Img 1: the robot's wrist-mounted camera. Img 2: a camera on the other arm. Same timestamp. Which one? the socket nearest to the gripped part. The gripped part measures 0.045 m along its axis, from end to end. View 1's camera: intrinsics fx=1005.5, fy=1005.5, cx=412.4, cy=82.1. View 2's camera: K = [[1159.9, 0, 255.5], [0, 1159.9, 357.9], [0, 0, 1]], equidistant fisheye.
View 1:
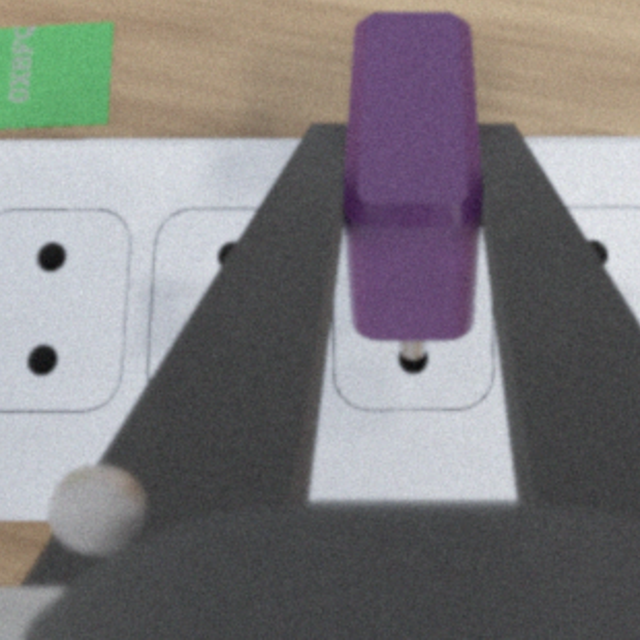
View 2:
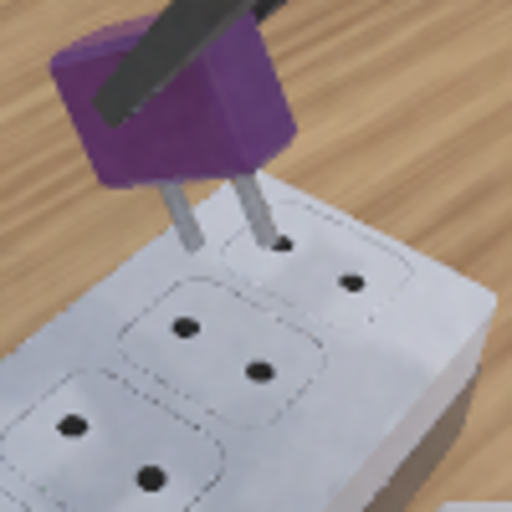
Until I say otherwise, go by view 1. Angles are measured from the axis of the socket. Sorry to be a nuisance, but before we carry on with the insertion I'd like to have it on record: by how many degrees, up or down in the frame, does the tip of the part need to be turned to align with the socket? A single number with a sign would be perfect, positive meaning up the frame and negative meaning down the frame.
+32°
